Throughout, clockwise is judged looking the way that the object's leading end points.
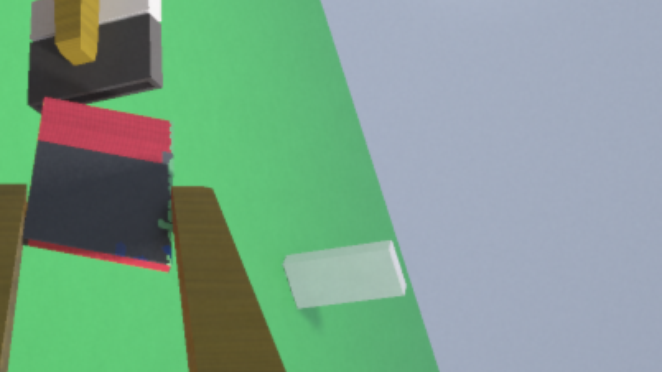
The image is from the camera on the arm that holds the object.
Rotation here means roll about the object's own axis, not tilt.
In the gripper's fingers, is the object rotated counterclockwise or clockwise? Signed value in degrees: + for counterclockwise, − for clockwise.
-10
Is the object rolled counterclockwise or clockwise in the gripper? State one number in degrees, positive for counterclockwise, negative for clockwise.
-10
